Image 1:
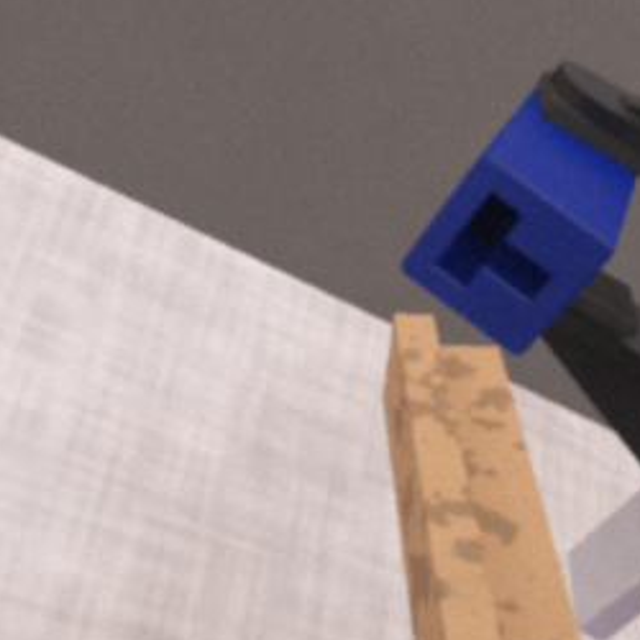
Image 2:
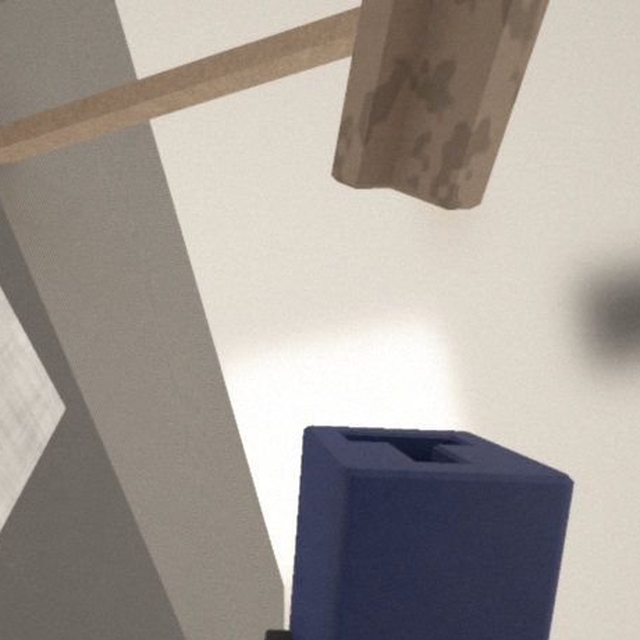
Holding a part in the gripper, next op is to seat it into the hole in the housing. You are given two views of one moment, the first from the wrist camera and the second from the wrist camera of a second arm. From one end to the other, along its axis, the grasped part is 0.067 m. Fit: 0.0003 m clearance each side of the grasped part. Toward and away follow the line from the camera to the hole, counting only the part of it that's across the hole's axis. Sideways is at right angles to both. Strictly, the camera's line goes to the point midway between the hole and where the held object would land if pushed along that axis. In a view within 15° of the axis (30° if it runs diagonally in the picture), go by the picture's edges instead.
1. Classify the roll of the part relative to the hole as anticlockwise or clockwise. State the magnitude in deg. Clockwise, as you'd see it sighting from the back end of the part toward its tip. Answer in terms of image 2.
26° anticlockwise
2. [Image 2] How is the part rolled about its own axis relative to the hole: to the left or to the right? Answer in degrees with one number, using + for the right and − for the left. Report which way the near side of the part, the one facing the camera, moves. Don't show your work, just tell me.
26
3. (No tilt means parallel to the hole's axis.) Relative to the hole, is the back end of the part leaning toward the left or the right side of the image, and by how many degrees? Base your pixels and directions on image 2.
Toward the right side, 10 degrees
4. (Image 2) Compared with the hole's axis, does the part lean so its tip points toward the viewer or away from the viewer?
Away
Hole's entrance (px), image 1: [501, 260]
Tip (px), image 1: [441, 355]
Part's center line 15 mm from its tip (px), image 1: [469, 490]
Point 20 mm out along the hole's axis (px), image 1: [450, 350]
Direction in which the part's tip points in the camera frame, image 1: [-0.02, -0.64, 0.77]
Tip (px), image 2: [416, 194]
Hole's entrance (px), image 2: [416, 445]
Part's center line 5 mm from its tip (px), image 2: [438, 114]
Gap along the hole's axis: 18.4 mm
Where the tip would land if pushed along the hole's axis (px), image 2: [391, 444]
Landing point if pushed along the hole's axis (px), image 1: [488, 273]
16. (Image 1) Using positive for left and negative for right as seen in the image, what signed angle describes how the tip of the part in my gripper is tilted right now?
25°
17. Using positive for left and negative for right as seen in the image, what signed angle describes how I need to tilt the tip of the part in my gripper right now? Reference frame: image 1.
-25°
